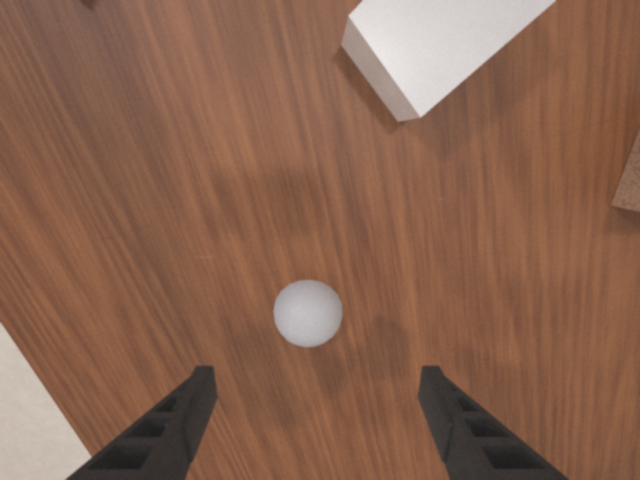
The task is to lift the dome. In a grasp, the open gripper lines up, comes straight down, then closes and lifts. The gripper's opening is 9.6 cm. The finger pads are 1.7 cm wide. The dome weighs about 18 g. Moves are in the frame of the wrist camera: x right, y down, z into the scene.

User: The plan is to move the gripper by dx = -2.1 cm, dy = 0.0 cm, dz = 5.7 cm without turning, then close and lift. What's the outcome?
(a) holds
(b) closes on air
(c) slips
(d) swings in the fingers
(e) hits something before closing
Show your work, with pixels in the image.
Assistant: Open fingertips: [214, 340] and [359, 340]
Their height above the table: 1.8 cm
Way in: clear.
The fingers overlap it by 0.6 cm from their tips.
They meet a corner or a slope.
That's too steep for friction to hold.
Answer: c

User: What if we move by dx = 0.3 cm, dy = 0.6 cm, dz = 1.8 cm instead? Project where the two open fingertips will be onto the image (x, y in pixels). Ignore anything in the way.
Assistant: [233, 378] and [414, 378]

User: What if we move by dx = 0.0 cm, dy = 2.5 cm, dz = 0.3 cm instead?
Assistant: [218, 430] and [417, 430]

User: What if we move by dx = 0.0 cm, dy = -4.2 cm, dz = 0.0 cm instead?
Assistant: [216, 293] and [419, 294]

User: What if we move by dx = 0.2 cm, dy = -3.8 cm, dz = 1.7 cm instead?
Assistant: [232, 294] and [413, 295]
